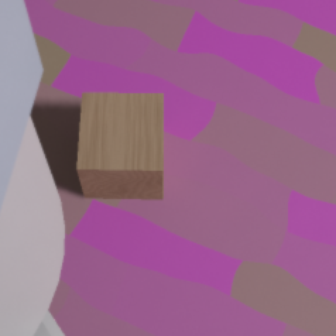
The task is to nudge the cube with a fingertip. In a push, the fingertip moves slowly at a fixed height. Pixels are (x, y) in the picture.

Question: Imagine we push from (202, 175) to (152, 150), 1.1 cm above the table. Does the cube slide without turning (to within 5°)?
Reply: No.
